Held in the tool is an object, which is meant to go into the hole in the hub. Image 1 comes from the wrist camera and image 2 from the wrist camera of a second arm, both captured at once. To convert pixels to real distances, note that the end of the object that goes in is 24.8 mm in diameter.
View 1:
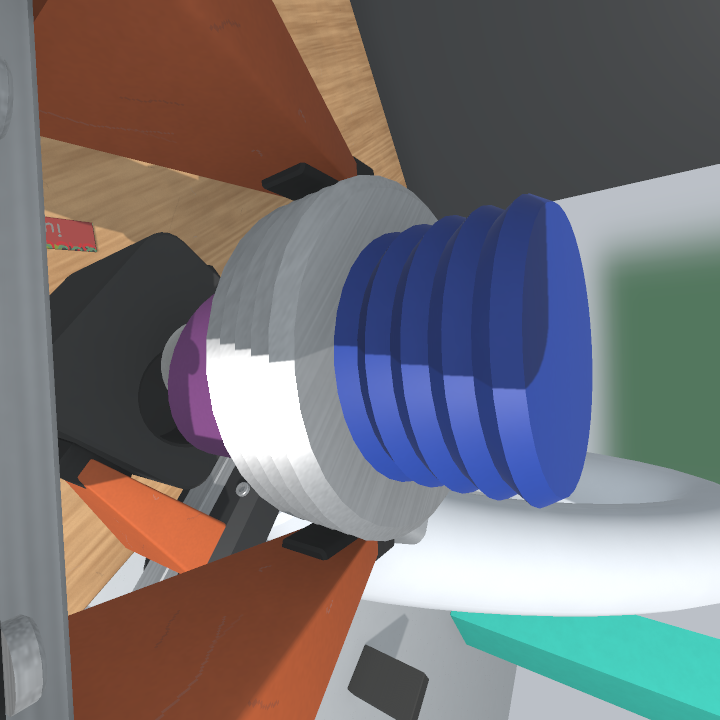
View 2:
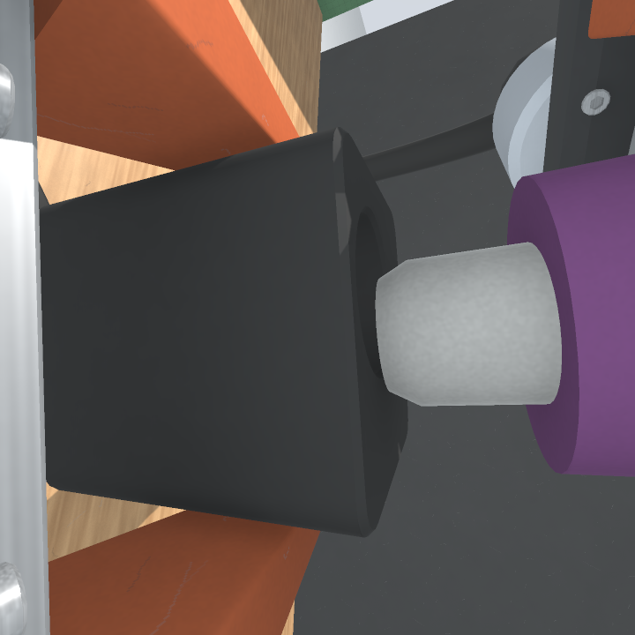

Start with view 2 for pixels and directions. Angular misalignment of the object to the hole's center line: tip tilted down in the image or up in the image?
Down
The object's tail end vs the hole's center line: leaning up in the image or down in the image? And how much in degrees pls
2 degrees up
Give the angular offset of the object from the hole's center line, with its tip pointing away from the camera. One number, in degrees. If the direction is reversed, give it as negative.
-2
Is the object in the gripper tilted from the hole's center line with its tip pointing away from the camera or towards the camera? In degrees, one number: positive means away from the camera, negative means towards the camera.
-2
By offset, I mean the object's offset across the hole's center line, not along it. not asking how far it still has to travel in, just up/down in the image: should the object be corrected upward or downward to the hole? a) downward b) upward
b
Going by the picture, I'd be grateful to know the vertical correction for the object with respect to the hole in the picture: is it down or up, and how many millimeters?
Up, 7 mm
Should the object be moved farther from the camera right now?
No
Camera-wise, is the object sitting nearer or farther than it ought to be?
farther
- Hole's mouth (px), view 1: (192, 394)
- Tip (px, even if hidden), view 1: (198, 366)
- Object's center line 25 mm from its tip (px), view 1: (253, 363)
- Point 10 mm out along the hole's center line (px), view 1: (213, 394)
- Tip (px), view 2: (386, 334)
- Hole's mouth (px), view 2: (376, 293)
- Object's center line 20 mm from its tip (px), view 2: (513, 324)
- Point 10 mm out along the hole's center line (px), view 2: (439, 287)
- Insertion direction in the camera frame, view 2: [-0.94, 0.07, 0.35]
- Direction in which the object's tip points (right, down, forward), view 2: [-0.94, 0.10, 0.32]
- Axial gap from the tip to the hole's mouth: 1 mm
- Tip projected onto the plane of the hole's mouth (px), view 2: (383, 334)
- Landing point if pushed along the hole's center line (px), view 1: (197, 366)
